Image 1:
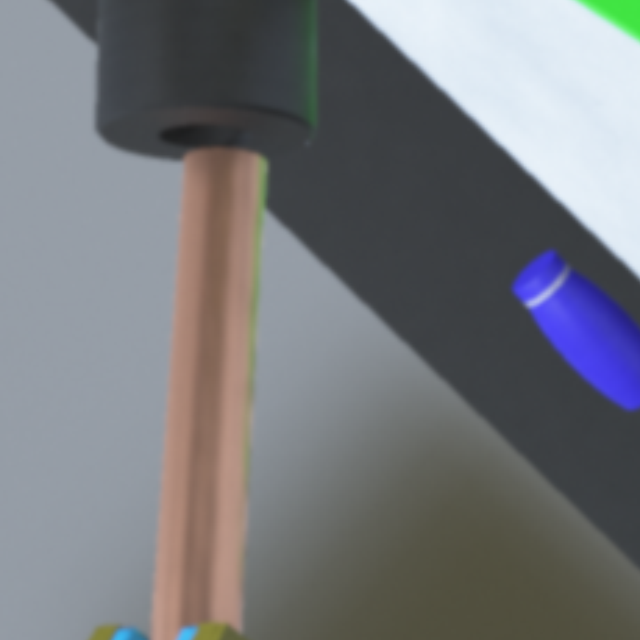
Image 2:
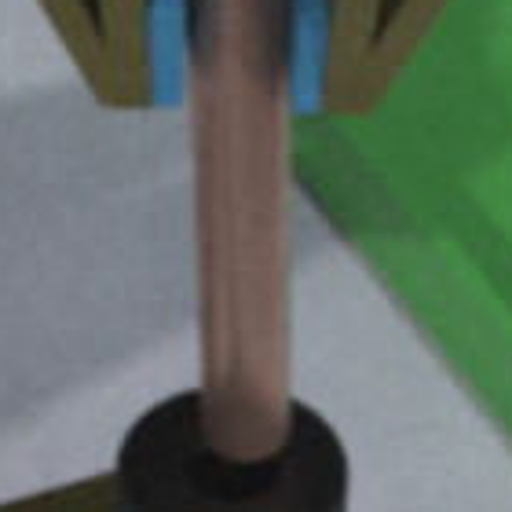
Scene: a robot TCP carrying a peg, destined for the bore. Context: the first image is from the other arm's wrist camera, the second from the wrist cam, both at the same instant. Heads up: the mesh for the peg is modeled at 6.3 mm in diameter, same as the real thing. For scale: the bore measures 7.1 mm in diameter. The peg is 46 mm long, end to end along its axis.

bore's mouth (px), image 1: (205, 136)
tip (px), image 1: (225, 161)
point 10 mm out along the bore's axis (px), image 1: (202, 268)
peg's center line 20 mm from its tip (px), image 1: (209, 424)
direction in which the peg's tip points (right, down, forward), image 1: [0.06, -0.93, 0.35]
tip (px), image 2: (245, 425)
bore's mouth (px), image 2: (232, 464)
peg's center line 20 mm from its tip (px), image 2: (242, 233)
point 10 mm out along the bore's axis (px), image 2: (235, 365)
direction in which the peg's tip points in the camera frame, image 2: [0.02, 0.68, 0.73]
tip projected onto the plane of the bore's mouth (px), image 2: (245, 438)
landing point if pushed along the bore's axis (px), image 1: (225, 144)

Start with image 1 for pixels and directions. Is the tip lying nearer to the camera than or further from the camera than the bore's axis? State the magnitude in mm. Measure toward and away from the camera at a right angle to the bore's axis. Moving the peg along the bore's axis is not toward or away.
2.1 mm further

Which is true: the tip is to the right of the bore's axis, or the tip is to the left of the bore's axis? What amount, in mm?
1.6 mm right

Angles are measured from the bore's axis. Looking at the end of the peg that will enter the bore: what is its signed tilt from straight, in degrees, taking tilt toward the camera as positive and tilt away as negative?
-4.1°

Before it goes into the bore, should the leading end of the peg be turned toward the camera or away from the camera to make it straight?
toward

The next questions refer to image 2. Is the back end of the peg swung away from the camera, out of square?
No

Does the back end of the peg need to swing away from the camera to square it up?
Yes
